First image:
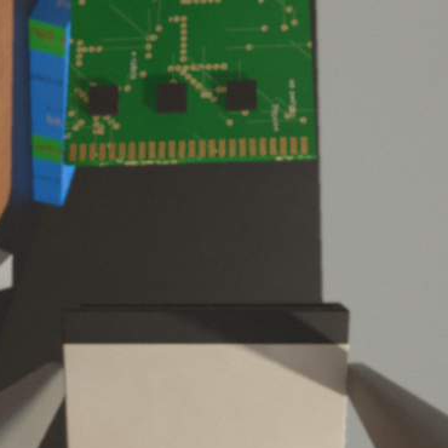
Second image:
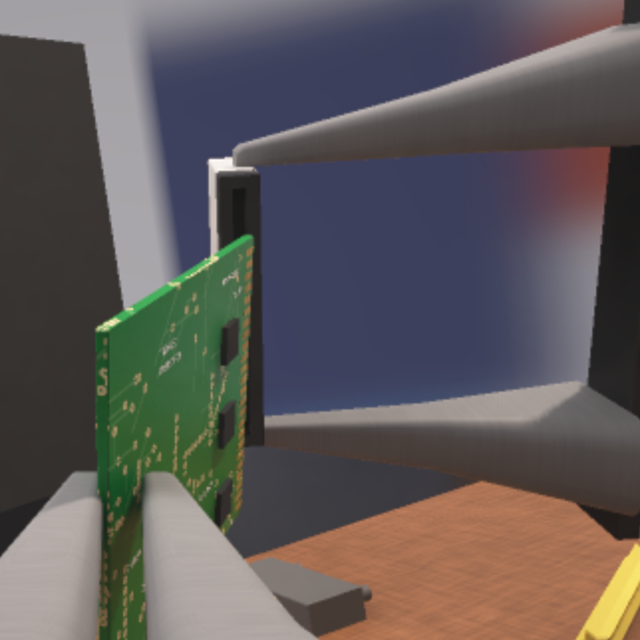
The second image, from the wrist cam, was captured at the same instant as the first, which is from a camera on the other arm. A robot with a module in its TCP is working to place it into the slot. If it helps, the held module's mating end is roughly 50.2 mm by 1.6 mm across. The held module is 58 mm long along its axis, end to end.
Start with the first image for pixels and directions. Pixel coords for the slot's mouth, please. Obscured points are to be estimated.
[205, 305]
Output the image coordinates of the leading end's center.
[187, 161]
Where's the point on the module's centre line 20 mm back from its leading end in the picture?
[188, 70]
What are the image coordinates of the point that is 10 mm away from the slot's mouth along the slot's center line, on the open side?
[205, 256]
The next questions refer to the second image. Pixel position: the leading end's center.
[242, 379]
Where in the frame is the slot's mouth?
[242, 317]
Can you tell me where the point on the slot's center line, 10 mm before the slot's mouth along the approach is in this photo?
[246, 330]
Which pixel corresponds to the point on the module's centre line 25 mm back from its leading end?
[195, 432]
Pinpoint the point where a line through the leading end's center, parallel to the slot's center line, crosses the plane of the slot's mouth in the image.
[230, 334]
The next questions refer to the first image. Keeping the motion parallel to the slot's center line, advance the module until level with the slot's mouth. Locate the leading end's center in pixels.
[188, 303]
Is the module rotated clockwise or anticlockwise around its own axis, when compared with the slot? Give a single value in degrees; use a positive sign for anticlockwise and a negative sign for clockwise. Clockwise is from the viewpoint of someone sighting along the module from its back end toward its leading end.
-4
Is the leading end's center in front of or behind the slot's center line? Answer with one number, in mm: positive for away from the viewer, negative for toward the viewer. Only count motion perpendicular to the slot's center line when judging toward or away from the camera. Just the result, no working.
2.5
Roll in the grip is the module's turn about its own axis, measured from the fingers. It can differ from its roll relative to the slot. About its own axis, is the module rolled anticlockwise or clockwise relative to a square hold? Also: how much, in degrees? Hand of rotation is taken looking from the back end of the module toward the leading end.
0 degrees
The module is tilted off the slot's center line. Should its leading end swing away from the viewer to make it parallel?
Yes
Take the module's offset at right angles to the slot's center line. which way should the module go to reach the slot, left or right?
right
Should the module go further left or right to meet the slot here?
right
